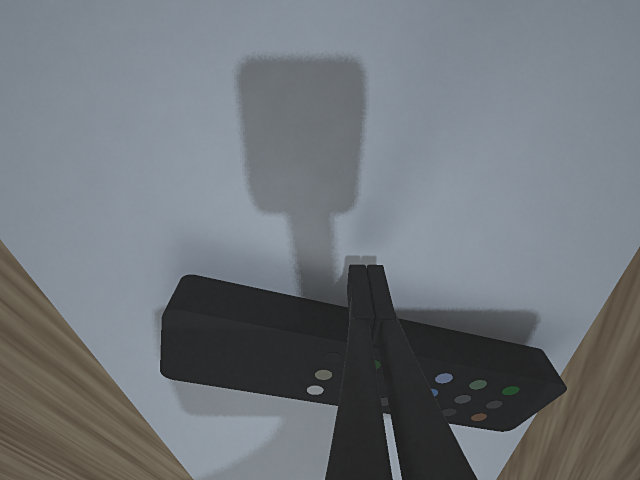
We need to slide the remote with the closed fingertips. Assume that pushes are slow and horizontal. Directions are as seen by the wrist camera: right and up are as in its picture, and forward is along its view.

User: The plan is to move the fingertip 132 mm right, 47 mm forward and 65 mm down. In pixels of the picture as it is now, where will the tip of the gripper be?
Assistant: [621, 399]

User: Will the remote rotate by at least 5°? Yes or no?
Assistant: No

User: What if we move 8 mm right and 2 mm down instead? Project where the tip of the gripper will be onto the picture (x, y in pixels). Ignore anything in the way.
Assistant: [386, 284]

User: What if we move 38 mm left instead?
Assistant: [255, 277]

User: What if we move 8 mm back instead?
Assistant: [367, 280]

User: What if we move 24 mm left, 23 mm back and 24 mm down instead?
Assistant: [288, 377]

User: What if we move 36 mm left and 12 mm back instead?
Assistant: [252, 282]
